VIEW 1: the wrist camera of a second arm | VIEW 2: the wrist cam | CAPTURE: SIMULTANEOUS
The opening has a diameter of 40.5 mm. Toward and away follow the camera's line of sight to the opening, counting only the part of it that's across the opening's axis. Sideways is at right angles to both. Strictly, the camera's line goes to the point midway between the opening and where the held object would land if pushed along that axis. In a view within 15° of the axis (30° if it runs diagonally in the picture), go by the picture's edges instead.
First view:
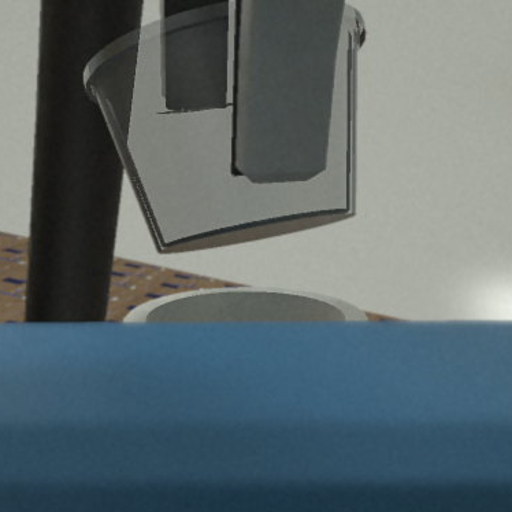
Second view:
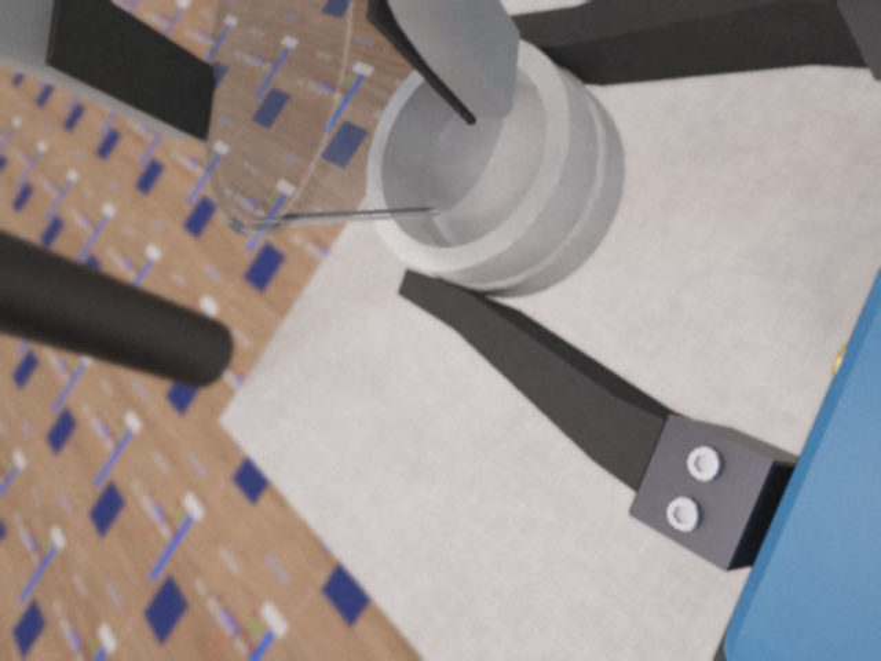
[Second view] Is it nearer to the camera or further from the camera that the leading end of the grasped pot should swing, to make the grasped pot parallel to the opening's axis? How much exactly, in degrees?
10 degrees further
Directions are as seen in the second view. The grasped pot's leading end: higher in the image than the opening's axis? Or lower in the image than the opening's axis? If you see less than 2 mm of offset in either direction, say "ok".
higher
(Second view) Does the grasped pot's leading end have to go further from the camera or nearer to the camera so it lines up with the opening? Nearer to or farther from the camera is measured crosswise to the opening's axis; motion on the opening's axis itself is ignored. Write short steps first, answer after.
The second view: leading end at (434, 112), opening at (457, 151)
The first view: leading end at (256, 234), opening at (245, 315)
Let g be the gap along the axis, d the offset away from the second view's camera, and s the offset downward in the second view
s ≈ -3.8 mm
In the second view it looks 6.9 mm out along the axis: 0.65 g + 0.76 d + 0.02 s = 6.9
In the first view it looks 15.2 mm out along the axis: 0.96 g + 0.27 d + 0.07 s = 15.2
Solving: g = 17.8 mm, d = -6.1 mm
Answer: further
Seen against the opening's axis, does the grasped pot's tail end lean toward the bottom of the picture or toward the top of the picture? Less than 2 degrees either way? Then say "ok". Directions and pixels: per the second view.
down
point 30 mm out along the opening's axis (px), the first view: (244, 164)
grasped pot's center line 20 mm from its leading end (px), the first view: (236, 127)
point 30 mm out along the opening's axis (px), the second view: (359, 90)
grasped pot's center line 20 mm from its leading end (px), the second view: (336, 83)
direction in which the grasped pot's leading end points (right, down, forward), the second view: [0.78, 0.03, 0.62]
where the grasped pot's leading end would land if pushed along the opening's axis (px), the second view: (486, 147)
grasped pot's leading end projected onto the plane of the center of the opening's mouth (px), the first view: (256, 325)
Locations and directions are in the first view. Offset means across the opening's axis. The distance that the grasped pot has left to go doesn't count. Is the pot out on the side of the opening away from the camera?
No
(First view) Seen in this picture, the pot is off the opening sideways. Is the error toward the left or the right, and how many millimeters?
Toward the right, 2.2 mm
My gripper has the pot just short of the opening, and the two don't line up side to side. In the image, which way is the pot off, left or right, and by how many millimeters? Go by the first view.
Right, 2.2 mm
